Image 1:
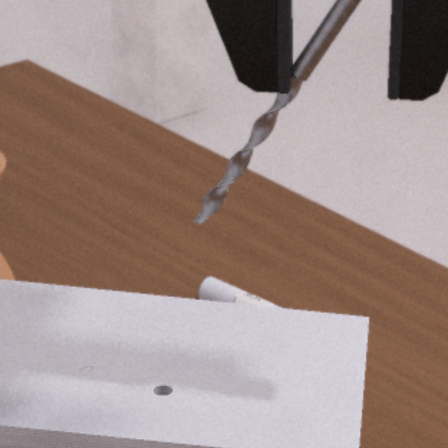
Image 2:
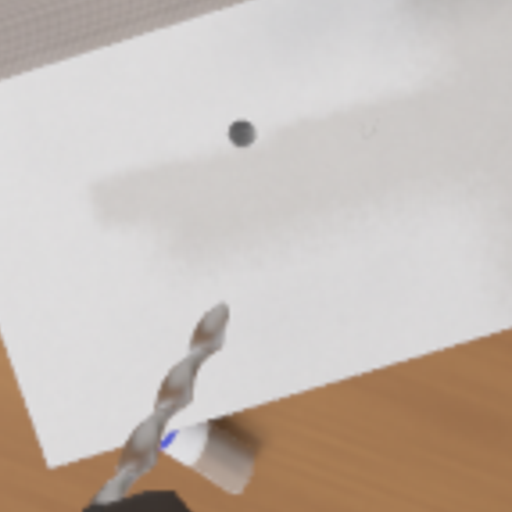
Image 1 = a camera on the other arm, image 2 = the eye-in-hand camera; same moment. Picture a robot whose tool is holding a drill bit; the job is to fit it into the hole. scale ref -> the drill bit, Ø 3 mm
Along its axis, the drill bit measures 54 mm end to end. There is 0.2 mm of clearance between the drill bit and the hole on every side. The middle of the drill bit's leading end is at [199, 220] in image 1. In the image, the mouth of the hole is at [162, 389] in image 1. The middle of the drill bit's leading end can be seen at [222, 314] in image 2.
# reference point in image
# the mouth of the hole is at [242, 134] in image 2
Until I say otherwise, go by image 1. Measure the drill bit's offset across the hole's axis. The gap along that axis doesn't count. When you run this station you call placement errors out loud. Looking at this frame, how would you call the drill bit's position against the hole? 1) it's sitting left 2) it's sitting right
2
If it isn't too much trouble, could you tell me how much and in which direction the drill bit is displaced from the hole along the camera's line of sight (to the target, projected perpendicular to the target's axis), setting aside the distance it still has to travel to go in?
1.5 mm toward the camera
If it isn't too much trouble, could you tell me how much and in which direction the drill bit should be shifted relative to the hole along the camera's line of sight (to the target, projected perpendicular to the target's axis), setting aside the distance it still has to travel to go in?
1.5 mm away from the camera
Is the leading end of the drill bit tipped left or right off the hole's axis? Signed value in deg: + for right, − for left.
-28
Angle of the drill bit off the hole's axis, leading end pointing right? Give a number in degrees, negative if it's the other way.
-28
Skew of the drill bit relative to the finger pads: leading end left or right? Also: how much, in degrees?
32° left
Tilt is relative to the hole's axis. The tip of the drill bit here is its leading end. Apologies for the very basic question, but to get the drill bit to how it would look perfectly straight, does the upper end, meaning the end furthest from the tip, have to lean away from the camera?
Yes
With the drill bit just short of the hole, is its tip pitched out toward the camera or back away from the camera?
Back away from the camera
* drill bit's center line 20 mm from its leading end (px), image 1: [264, 125]
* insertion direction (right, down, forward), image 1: [-0.09, 0.80, 0.59]
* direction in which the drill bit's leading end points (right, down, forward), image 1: [-0.56, 0.64, 0.53]
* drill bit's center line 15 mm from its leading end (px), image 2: [157, 425]
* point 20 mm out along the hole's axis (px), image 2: [264, 223]
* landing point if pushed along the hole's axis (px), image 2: [192, 144]
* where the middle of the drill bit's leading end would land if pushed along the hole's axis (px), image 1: [196, 395]
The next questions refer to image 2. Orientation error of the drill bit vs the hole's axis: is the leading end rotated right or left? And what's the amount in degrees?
29° right
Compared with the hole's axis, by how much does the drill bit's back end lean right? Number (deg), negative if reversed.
-29
